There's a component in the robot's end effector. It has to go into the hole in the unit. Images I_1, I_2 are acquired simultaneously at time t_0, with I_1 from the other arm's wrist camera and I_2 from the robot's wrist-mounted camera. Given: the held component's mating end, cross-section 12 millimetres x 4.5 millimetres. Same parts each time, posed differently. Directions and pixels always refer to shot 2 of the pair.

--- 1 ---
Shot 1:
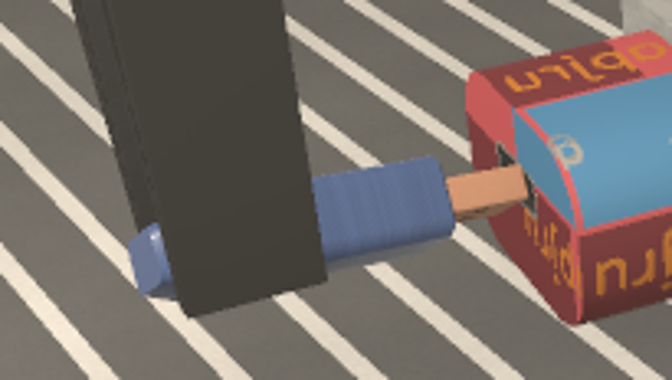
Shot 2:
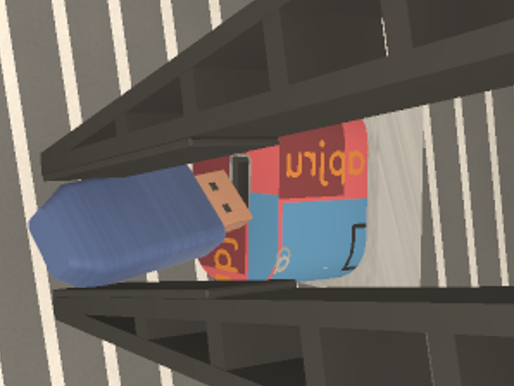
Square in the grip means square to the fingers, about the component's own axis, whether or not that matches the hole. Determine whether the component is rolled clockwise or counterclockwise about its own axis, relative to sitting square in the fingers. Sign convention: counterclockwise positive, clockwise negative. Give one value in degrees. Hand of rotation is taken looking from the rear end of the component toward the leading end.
+26
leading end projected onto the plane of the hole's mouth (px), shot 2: (240, 197)
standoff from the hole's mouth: 2.2 mm

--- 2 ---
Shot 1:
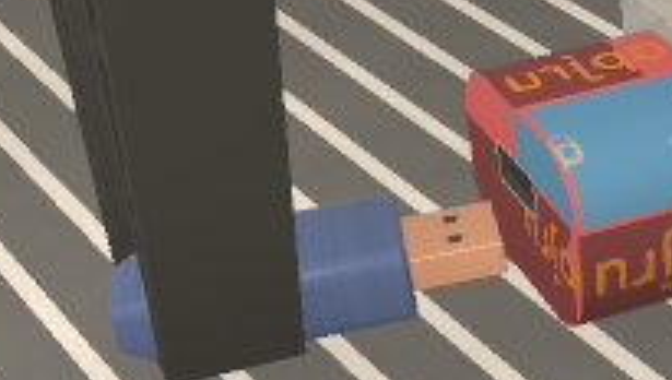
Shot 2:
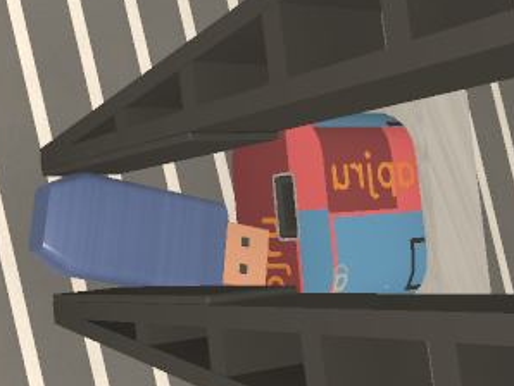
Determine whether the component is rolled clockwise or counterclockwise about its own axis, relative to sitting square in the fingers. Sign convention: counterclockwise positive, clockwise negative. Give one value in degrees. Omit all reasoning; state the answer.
0
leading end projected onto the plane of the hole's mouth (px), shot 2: (285, 258)
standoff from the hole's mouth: 6.5 mm

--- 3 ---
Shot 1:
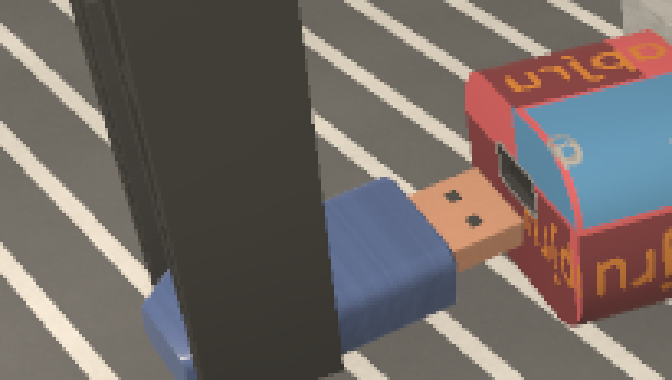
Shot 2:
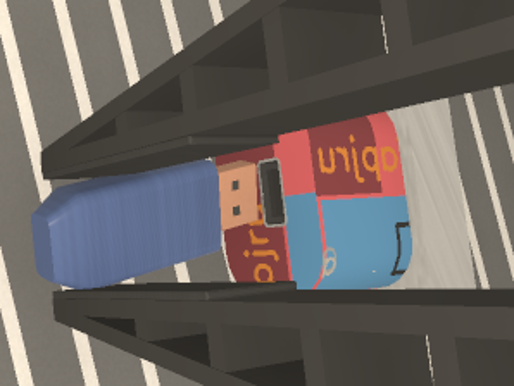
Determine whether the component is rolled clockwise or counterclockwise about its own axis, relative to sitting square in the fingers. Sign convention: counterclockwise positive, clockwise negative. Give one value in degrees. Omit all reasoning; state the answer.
-17
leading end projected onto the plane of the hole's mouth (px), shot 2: (258, 189)
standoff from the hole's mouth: 2.3 mm

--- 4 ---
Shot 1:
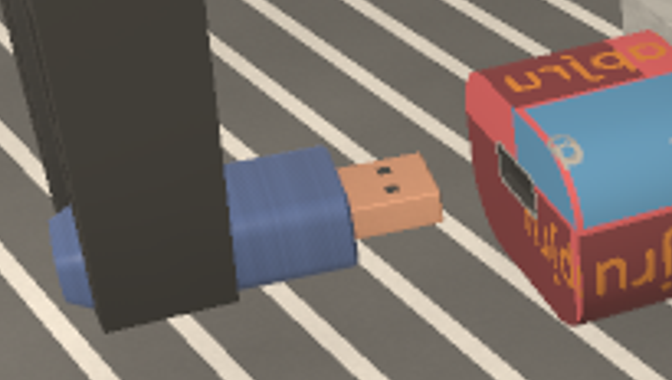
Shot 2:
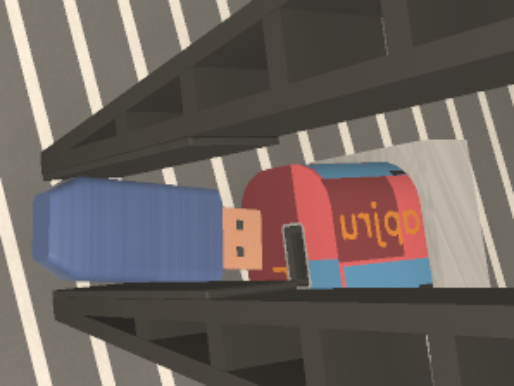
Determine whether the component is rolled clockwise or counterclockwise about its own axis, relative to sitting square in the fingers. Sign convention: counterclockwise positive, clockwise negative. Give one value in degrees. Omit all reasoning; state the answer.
0
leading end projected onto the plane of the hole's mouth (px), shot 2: (293, 237)
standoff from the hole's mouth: 10.4 mm
